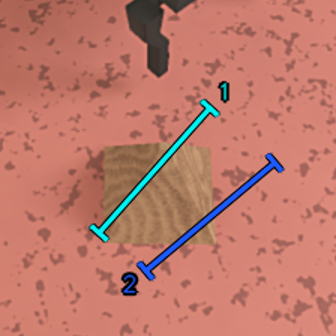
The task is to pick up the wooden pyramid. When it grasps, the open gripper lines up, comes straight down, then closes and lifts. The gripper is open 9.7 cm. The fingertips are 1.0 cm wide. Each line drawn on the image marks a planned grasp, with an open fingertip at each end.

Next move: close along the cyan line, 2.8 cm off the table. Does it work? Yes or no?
No
